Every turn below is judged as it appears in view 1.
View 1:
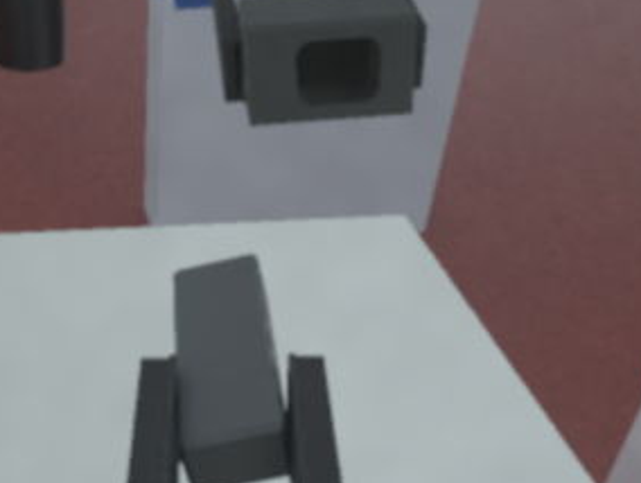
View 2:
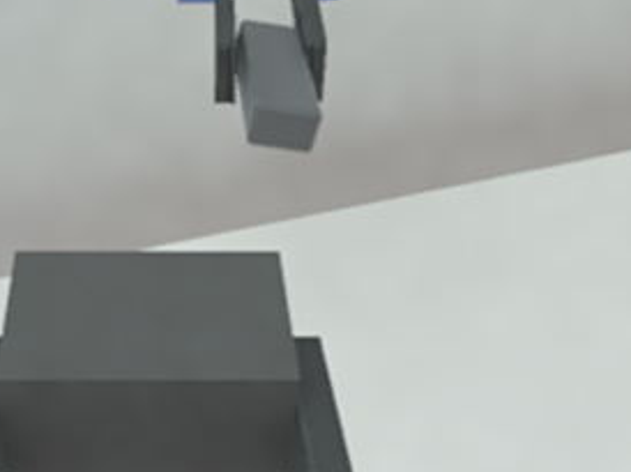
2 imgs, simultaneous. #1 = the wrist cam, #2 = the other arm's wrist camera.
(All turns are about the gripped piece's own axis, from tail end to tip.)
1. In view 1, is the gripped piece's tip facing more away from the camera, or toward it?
away
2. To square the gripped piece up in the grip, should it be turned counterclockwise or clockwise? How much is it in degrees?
12° clockwise
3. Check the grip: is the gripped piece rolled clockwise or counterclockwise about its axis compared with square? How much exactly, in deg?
12° counterclockwise
